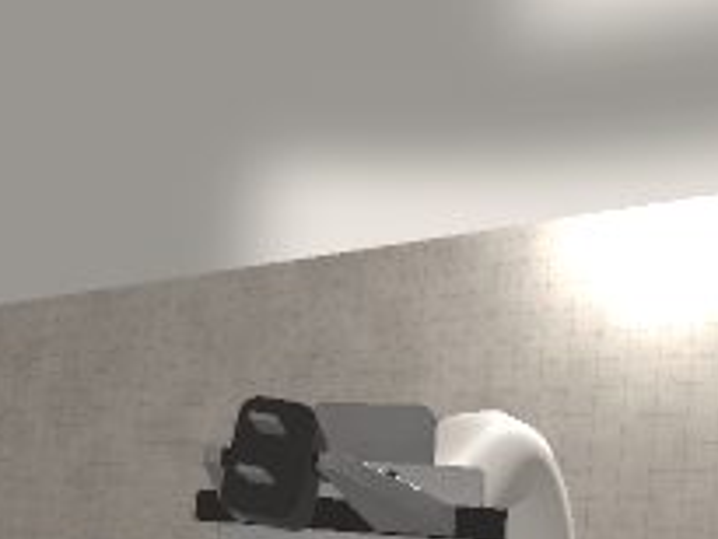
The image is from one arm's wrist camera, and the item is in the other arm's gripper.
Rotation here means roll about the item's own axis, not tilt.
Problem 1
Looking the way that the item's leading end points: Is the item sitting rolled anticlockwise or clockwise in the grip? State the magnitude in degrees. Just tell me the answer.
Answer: Anticlockwise, 7 deg
